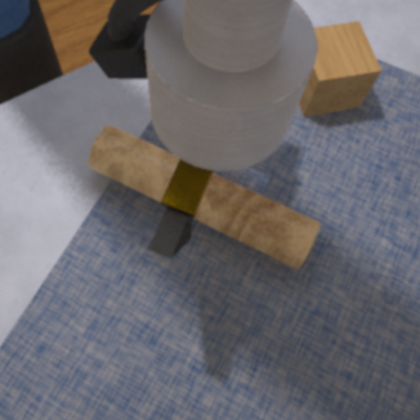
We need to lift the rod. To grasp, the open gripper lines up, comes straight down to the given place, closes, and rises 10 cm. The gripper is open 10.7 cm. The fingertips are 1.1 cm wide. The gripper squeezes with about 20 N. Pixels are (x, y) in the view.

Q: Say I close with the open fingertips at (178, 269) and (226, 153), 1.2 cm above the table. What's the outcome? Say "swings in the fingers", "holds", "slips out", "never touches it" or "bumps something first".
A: holds
